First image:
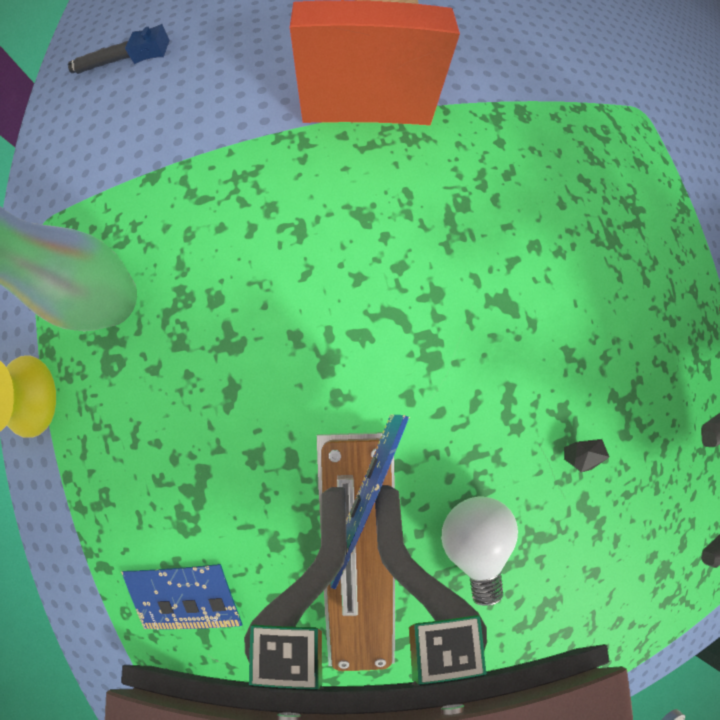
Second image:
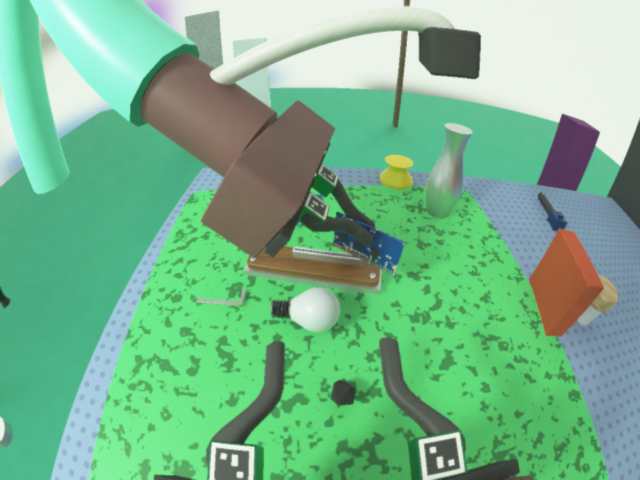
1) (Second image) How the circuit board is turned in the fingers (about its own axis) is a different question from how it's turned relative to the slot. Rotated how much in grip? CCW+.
-24°

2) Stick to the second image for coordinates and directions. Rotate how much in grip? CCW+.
+24°

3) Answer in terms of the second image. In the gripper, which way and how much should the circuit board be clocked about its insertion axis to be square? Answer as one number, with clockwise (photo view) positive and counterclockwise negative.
-24°

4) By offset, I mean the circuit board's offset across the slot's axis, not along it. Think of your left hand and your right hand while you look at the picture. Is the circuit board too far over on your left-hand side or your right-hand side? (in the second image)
It's too far over on the right-hand side.

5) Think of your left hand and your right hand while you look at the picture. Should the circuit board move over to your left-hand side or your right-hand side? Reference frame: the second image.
It should move over to the left-hand side.

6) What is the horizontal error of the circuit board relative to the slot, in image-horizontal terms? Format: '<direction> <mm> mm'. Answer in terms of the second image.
right 27.4 mm

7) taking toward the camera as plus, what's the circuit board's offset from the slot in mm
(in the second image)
+8.3 mm

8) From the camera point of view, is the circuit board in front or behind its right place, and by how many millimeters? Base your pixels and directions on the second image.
In front, 8.3 mm

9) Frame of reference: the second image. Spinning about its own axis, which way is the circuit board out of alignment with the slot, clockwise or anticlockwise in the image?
It's out clockwise.

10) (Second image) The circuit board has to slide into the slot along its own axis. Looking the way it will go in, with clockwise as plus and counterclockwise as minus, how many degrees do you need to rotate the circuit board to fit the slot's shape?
-24°

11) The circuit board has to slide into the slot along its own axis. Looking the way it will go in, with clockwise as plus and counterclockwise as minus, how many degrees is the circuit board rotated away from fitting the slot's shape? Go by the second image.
+24°

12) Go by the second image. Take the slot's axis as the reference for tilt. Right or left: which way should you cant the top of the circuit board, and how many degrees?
Left, 3 degrees

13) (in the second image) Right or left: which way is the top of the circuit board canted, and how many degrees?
Right, 3 degrees

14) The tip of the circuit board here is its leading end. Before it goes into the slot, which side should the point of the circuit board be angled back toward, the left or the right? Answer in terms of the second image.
It should be angled back toward the right.
